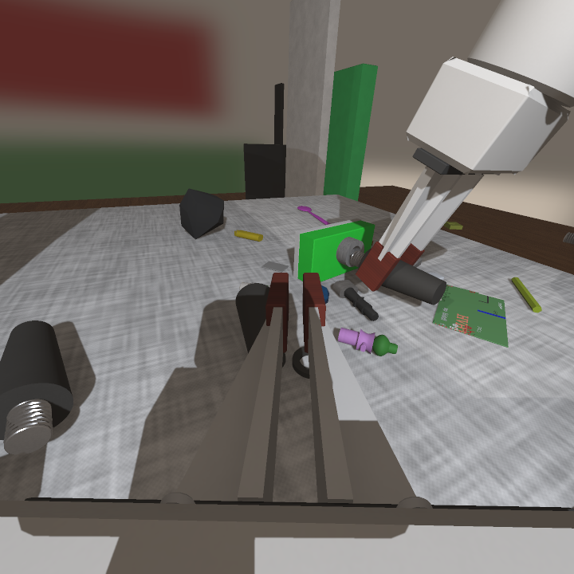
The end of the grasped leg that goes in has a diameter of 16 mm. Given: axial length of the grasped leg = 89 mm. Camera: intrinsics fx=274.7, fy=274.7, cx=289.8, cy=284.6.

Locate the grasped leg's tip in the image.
(355, 257)
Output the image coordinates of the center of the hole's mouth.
(355, 254)
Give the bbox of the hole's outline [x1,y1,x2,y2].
[349, 246, 360, 261]
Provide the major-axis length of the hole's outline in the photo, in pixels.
17 px
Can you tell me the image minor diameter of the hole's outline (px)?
9 px
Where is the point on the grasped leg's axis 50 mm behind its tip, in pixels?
(397, 275)
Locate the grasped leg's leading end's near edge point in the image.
(351, 256)
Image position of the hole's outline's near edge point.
(350, 252)
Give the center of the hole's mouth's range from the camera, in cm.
29.8 cm
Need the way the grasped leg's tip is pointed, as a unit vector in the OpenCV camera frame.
[-0.62, -0.40, 0.68]
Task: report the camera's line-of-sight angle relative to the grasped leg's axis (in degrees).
56 degrees
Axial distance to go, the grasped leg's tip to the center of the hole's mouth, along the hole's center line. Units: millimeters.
3.2 mm
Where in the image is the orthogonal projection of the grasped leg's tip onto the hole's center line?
(357, 254)
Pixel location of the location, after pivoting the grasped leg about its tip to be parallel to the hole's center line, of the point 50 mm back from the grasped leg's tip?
(397, 275)
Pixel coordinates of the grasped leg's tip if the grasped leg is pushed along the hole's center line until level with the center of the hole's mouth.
(352, 256)
